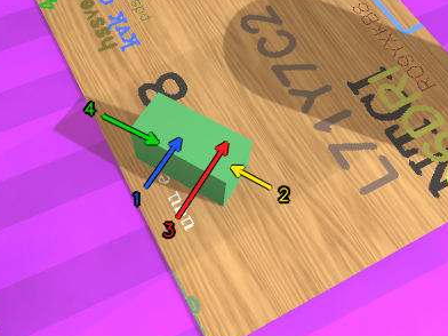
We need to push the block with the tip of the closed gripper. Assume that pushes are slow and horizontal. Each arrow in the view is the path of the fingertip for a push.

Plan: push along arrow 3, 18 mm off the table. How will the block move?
It slides, and turns counterclockwise by about 45° (seen from above).
